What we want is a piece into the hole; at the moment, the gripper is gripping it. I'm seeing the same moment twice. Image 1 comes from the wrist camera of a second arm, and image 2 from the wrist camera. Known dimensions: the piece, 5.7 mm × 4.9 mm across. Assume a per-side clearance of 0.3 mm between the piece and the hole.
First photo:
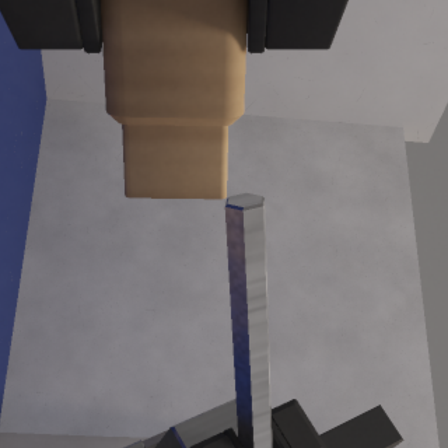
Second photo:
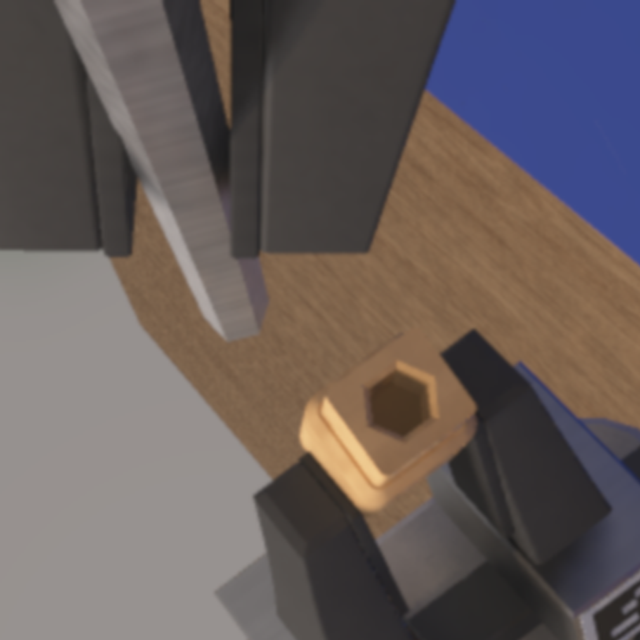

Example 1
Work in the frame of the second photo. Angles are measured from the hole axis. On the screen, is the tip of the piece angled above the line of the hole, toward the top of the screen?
Yes
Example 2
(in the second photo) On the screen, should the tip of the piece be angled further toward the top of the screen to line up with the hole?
No
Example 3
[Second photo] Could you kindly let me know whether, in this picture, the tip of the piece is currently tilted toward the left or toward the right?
The tip is tilted toward the right.
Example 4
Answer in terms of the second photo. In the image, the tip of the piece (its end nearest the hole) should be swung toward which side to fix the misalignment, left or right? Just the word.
left
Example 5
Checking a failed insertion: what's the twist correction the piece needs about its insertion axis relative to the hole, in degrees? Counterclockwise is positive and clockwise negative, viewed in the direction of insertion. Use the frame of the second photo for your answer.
23°
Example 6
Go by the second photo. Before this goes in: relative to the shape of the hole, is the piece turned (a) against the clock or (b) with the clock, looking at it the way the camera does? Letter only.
b
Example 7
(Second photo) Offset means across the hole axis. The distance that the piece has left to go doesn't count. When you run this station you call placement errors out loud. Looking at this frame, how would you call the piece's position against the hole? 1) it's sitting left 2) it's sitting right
1
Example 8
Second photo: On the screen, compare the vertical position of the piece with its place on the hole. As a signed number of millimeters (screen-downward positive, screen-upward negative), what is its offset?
-6 mm
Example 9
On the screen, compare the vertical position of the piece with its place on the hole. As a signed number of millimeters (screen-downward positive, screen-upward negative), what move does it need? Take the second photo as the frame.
+6 mm
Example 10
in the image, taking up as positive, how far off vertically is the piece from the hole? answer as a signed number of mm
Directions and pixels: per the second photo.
+6 mm
